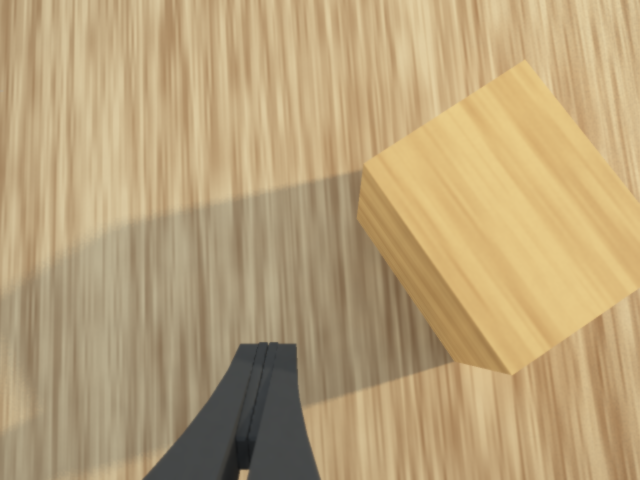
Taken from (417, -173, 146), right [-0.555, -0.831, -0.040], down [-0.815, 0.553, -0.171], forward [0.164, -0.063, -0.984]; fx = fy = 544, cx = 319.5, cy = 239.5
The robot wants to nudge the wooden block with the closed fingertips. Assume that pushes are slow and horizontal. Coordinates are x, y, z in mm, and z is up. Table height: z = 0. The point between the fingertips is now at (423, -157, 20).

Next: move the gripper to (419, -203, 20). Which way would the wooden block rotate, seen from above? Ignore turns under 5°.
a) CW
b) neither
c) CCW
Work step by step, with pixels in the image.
The push goes from (269, 355) to (444, 258).
In the image, it goes mostly right.
The center of mass is at (484, 234). Projected to the push's height, it's at (479, 237).
The push's line passes through the center of mass.
Pushing right, through the center of mass, slides it with almost no turn.
Answer: b
